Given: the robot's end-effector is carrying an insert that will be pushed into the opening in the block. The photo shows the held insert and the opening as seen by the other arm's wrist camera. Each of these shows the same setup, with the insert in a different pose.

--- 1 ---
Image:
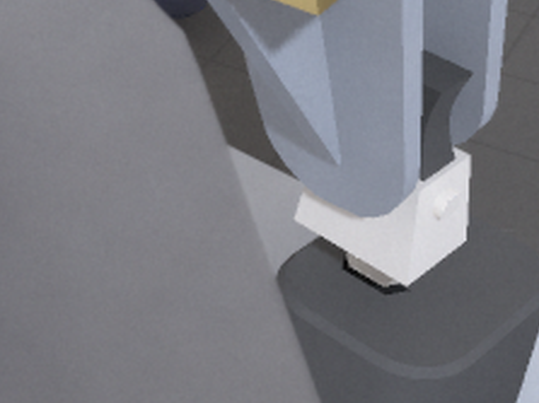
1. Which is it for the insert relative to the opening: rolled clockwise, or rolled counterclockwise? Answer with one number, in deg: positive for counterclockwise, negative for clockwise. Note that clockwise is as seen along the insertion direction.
0.0
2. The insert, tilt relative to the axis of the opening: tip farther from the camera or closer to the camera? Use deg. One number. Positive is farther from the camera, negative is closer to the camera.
0.2
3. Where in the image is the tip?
(371, 272)
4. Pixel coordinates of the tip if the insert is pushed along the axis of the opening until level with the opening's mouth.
(370, 276)
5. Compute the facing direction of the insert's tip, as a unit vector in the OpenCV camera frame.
[0.00, 0.74, 0.67]

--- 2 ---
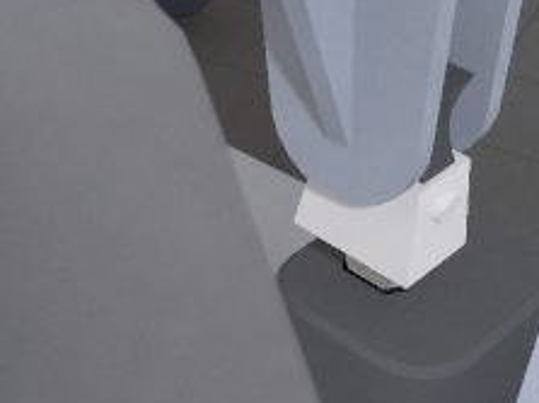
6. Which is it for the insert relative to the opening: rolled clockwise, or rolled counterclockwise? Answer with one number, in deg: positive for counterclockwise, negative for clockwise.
0.0
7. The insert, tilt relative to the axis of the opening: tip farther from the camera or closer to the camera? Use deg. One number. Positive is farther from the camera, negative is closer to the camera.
0.0
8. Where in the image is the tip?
(370, 275)
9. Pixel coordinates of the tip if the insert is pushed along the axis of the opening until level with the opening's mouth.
(370, 276)
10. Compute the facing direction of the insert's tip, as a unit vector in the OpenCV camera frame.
[-0.01, 0.75, 0.67]

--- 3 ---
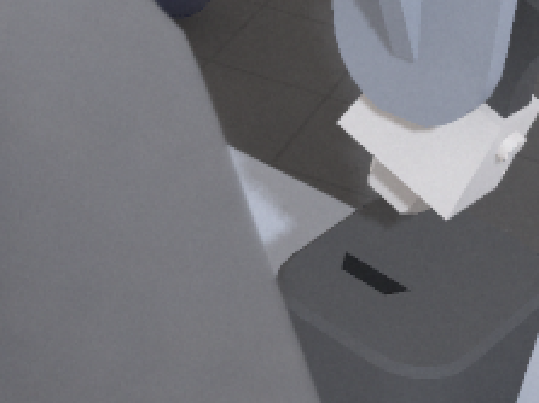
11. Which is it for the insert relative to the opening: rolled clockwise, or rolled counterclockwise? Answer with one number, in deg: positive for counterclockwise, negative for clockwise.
1.9
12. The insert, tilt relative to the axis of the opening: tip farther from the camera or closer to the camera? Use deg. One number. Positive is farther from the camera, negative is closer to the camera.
0.2
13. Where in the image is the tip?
(388, 195)
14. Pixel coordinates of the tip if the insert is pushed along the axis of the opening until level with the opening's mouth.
(374, 268)
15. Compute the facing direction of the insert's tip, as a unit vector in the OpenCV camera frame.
[-0.33, 0.64, 0.70]

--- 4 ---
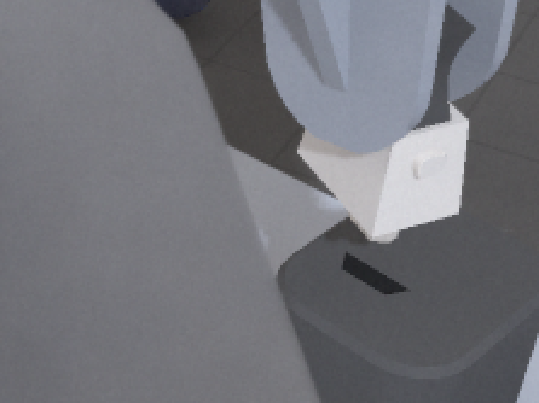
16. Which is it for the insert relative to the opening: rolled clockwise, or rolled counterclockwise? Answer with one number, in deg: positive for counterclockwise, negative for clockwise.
-20.0
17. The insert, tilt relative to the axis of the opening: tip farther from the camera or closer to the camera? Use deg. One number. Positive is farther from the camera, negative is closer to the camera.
1.0
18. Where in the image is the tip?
(365, 226)
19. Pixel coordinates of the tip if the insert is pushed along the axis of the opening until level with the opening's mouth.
(357, 268)
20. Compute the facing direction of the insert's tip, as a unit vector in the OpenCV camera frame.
[-0.04, 0.73, 0.69]

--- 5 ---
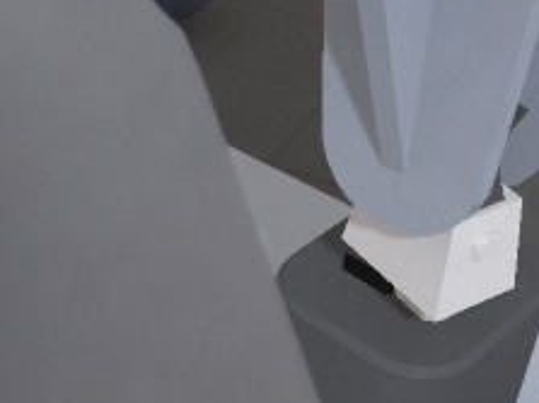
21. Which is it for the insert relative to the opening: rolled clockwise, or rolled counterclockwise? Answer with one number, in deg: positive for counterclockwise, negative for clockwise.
-14.1
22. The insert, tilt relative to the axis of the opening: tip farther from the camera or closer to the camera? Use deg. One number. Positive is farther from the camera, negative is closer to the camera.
-0.3
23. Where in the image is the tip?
(416, 305)
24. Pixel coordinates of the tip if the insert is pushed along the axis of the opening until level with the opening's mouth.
(415, 307)
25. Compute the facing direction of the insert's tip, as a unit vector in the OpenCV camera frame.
[-0.01, 0.75, 0.66]
